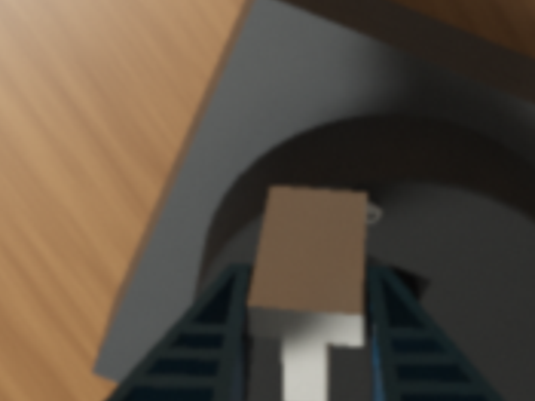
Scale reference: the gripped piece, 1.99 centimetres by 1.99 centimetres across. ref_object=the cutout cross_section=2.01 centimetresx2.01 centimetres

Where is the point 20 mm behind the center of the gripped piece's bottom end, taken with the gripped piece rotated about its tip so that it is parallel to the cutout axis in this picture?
(316, 310)
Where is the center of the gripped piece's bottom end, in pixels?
(318, 231)
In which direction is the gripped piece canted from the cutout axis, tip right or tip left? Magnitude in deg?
3° right
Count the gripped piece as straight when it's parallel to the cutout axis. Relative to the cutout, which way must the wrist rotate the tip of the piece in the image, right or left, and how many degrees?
Left, 3 degrees
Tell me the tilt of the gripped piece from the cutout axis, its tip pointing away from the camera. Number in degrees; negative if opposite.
1
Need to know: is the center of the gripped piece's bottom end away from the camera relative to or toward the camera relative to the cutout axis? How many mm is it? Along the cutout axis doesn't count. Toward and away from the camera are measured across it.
26.6 mm toward
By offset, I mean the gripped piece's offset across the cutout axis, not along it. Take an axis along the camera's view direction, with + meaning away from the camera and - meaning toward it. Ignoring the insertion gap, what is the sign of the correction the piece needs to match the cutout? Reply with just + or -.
+
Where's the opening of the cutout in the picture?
(372, 297)
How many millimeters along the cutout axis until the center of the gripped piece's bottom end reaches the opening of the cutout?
10.6 mm
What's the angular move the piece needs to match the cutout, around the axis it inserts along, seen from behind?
23 degrees clockwise
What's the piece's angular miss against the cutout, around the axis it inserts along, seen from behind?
23 degrees counterclockwise
